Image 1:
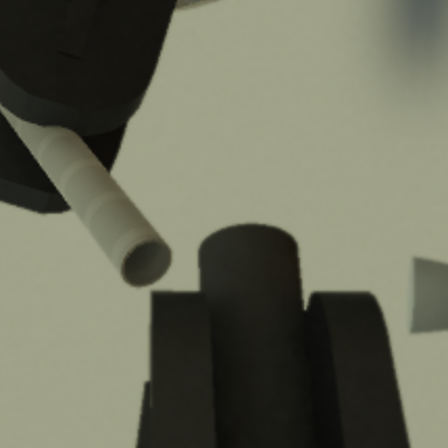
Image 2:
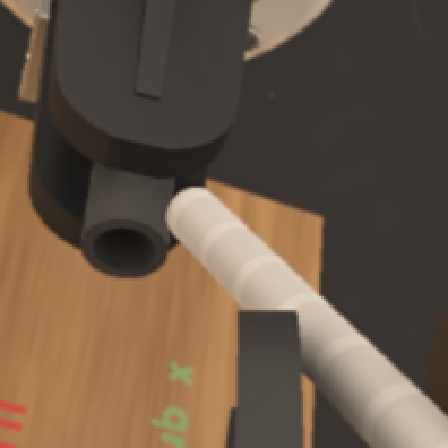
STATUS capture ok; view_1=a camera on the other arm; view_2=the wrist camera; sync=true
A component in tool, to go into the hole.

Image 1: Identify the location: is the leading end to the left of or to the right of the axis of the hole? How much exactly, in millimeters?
10.5 mm left
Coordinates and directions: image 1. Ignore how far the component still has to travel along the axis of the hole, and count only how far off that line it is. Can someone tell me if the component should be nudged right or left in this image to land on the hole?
It should be nudged right.
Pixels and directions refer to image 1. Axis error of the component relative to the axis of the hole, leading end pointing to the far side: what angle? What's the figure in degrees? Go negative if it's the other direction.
-21.0
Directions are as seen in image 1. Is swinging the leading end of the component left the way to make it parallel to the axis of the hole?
Yes
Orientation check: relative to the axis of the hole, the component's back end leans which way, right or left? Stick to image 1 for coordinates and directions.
Left
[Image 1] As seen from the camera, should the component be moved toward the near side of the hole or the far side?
near
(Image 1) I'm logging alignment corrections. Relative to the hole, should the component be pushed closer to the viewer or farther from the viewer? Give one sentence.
It should be pushed closer to the viewer.
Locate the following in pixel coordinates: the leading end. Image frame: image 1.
(146, 263)
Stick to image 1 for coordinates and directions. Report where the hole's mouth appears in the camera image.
(248, 251)
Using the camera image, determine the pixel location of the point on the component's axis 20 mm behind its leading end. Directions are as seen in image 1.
(78, 174)
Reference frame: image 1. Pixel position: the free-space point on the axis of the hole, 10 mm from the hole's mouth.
(242, 171)
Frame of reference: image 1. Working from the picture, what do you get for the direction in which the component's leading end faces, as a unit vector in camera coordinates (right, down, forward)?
[0.42, 0.48, -0.77]
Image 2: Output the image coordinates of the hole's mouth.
(124, 249)
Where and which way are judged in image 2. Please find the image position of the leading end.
(191, 212)
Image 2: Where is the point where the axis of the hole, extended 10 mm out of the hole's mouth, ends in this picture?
(116, 317)
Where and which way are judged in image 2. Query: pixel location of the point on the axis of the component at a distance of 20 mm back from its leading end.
(276, 298)
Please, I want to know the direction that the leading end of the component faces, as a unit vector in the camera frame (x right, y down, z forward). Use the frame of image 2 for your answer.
[-0.41, -0.40, 0.82]
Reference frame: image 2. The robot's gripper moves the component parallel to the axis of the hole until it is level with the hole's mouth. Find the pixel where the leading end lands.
(192, 200)
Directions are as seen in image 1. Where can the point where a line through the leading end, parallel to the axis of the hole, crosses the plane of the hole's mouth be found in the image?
(146, 279)
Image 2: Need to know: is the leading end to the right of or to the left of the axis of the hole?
Right
